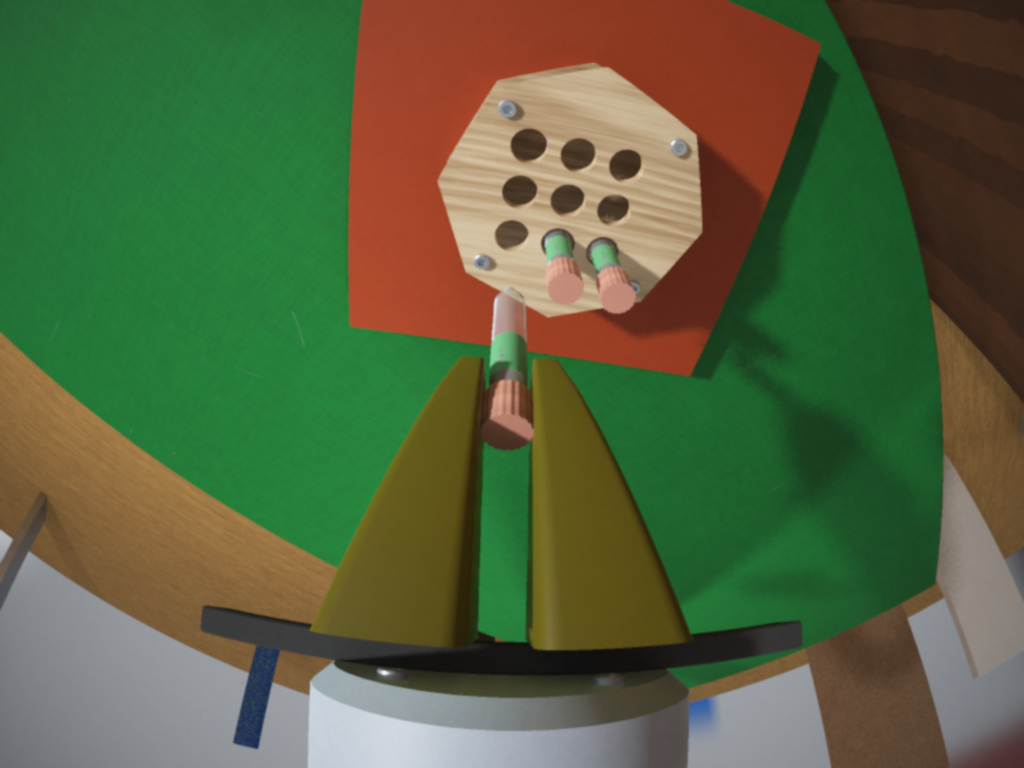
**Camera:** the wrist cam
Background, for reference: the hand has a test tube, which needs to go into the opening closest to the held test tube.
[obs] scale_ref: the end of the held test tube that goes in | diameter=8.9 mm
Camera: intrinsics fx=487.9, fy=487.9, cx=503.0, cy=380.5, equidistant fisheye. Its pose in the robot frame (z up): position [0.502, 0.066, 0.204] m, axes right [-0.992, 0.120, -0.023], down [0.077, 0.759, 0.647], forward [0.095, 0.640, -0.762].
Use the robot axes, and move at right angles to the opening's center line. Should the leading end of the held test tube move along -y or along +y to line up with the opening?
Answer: -y
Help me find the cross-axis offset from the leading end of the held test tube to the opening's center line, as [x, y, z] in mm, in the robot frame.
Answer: [-0.6, -4.0, 0.0]
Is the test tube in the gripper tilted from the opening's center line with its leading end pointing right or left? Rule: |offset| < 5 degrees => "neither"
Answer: neither
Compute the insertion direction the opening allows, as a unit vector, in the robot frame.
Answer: [0.00, 0.00, -1.00]
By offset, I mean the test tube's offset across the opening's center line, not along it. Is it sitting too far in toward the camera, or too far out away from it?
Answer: Too far out away from it
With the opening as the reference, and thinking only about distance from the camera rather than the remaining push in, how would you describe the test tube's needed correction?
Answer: Closer to the camera
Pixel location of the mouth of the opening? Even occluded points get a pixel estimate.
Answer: (511, 236)
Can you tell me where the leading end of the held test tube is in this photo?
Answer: (510, 289)
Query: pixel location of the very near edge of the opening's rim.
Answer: (512, 220)
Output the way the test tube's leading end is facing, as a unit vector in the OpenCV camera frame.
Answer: [0.02, -0.65, 0.76]
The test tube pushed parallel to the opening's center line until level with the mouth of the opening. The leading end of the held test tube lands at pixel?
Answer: (511, 246)
